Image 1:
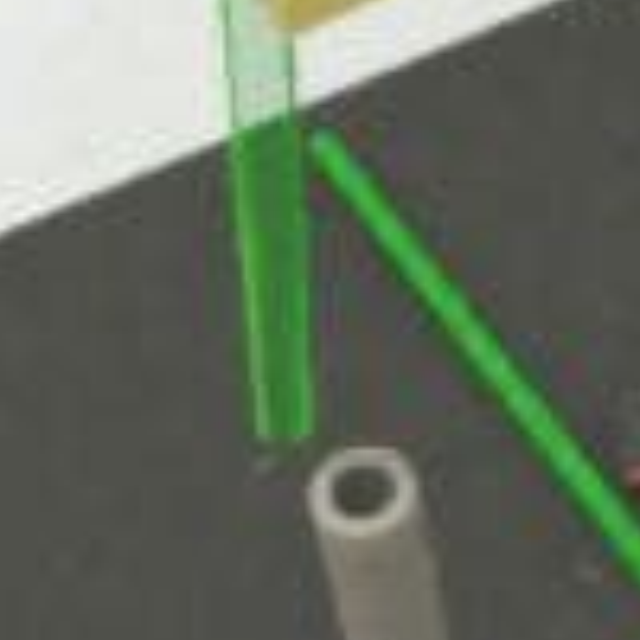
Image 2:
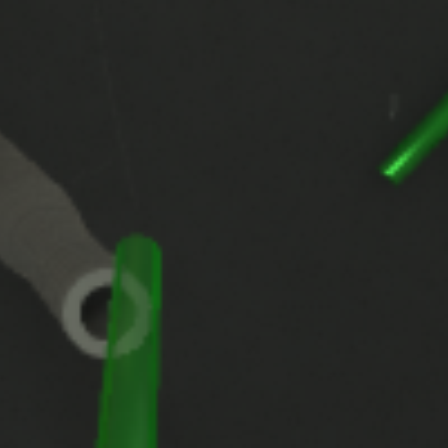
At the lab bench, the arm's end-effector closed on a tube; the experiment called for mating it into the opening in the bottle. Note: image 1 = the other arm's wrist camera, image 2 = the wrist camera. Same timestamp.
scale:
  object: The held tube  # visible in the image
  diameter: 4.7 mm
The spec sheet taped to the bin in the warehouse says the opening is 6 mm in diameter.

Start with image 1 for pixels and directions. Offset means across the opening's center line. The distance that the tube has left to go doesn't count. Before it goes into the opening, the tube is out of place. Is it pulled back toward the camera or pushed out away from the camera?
Pushed out
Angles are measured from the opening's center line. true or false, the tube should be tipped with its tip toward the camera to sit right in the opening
true
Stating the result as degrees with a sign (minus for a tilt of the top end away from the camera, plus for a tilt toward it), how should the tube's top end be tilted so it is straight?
-16°
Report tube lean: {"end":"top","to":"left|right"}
{"end":"top","to":"right"}
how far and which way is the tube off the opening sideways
5.3 mm left
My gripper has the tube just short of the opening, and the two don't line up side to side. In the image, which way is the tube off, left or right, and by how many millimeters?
Left, 5.3 mm
